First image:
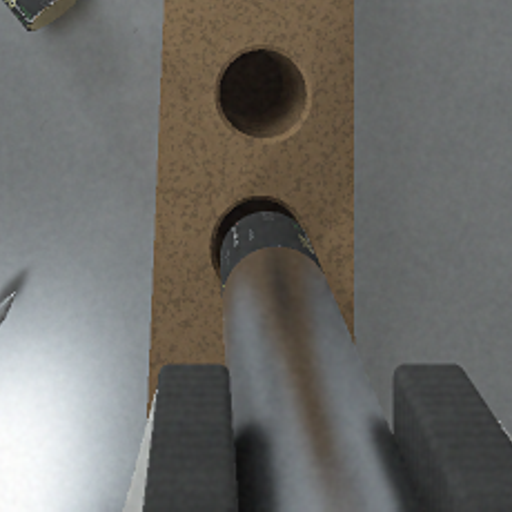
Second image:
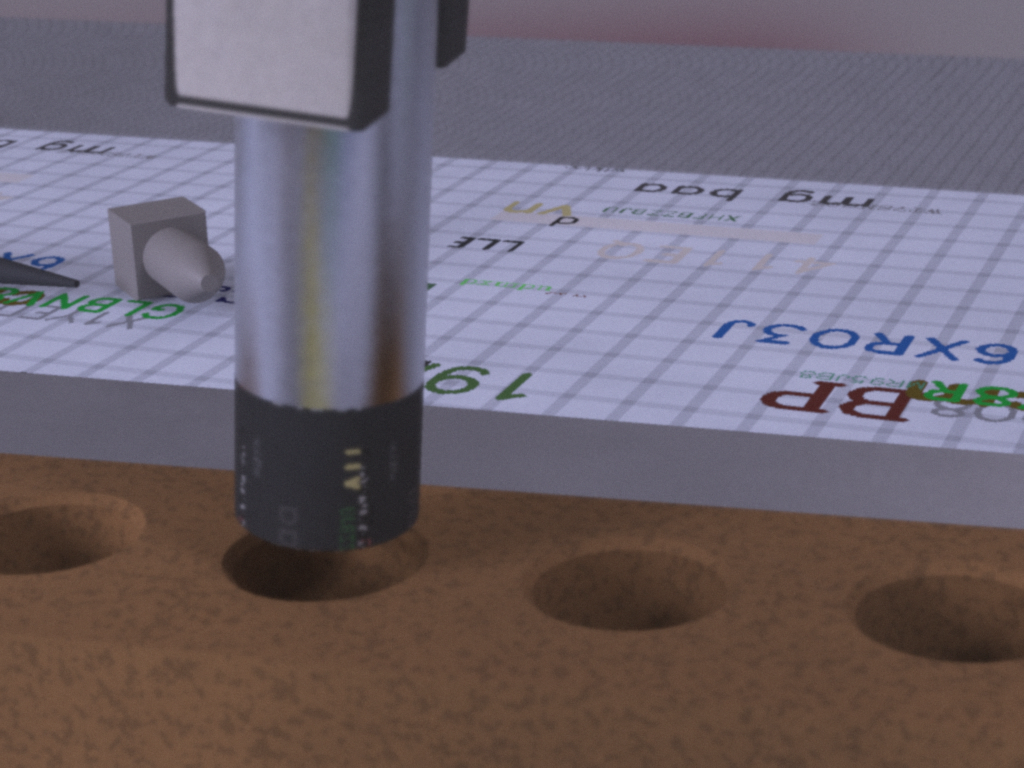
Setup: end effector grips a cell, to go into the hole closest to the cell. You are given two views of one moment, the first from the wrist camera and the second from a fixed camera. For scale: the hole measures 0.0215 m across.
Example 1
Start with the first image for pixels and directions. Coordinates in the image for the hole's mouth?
[260, 248]
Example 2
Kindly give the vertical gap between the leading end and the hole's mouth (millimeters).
5.0
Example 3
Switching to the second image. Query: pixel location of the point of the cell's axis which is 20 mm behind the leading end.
[330, 349]
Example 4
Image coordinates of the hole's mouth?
[325, 555]
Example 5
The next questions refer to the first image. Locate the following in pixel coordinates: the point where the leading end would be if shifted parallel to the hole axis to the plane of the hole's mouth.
[264, 249]
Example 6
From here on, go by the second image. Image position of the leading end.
[327, 512]
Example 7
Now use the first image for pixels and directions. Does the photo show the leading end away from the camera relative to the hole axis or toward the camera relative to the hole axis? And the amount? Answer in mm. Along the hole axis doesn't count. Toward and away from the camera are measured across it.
0.5 mm away
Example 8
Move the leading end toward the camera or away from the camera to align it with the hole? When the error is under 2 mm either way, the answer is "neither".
neither
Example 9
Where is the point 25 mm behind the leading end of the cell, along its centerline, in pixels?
[282, 327]
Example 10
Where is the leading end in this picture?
[266, 257]
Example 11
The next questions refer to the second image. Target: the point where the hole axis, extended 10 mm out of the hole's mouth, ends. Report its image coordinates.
[319, 475]
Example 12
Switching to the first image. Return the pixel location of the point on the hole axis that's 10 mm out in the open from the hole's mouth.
[265, 265]
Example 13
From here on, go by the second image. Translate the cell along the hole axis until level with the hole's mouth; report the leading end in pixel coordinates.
[330, 552]
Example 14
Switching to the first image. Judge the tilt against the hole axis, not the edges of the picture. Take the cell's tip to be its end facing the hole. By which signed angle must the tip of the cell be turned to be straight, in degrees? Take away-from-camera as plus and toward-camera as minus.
+5°
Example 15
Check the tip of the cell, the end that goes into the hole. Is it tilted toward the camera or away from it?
Toward the camera
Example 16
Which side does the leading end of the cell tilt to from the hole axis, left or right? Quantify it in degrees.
2° right
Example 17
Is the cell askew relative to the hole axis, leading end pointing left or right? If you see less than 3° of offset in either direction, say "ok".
ok
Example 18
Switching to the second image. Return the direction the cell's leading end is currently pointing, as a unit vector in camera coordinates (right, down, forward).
[-0.05, 0.93, 0.37]
